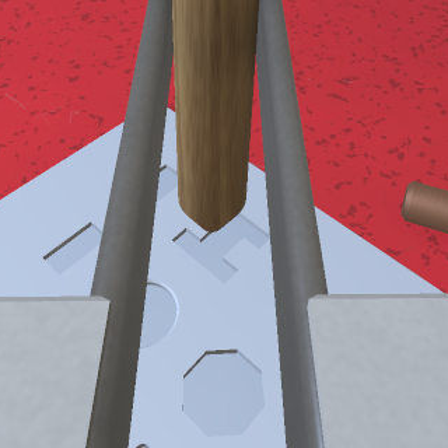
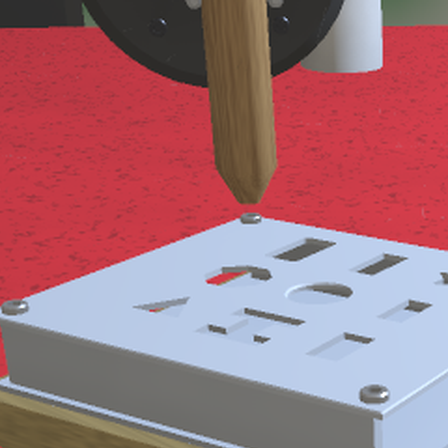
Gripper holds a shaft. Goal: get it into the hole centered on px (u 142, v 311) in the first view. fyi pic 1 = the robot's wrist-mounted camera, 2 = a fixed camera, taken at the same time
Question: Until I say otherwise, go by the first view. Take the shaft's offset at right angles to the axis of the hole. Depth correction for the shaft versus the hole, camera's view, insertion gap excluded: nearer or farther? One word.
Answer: nearer
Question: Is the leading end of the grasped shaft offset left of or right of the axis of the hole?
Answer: right
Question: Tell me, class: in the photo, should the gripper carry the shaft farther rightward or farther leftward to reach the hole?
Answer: It should carry it farther leftward.
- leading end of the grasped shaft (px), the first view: [211, 222]
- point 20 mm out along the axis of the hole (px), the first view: [137, 259]
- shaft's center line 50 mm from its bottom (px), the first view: [215, 34]
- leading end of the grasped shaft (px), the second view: [249, 201]
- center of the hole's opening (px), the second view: [318, 292]
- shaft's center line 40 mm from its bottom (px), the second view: [235, 28]
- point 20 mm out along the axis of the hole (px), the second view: [314, 216]
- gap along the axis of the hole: 26.0 mm
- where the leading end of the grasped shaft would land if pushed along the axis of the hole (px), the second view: [257, 304]
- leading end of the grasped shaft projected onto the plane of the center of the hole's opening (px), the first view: [210, 290]
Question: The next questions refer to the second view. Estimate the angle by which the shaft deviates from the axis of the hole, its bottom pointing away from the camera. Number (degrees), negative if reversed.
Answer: 0
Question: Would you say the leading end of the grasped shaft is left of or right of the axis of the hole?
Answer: left
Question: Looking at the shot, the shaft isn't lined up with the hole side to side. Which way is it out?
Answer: Left
